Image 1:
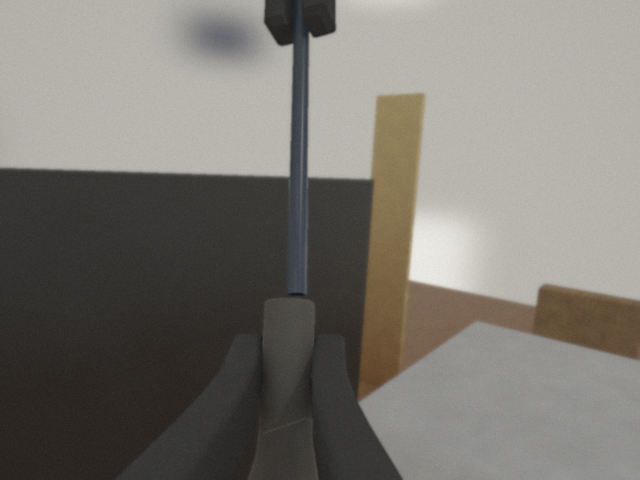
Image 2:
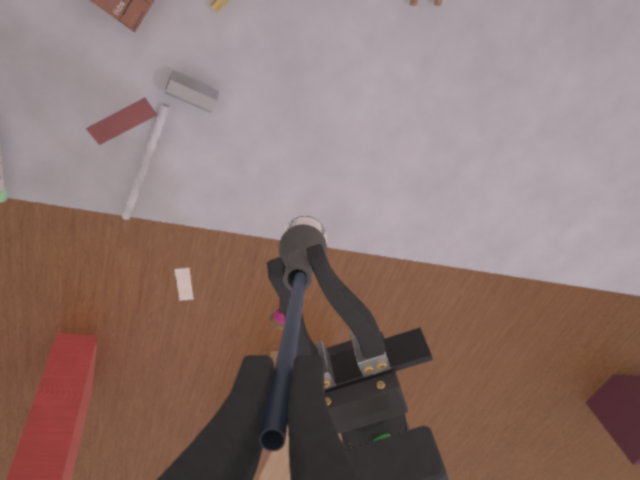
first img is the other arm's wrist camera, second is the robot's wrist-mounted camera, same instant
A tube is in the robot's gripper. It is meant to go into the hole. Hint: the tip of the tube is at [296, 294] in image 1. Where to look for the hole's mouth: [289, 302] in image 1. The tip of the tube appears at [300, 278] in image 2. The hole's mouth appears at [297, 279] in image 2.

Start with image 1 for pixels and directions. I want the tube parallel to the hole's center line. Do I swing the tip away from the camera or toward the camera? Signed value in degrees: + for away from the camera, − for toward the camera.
0
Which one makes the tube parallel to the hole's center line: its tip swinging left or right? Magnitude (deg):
0 degrees
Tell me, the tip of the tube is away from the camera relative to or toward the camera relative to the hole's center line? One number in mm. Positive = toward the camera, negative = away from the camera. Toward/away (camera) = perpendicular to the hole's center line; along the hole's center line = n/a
-0.4
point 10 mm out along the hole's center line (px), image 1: [290, 264]
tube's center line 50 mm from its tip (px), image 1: [299, 125]
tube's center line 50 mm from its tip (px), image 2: [292, 321]
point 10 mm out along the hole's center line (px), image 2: [296, 285]
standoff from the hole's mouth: 2.2 mm
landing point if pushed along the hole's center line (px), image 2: [300, 276]
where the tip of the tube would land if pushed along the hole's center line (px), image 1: [296, 302]
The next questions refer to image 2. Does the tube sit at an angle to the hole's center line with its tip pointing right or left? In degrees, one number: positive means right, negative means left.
0
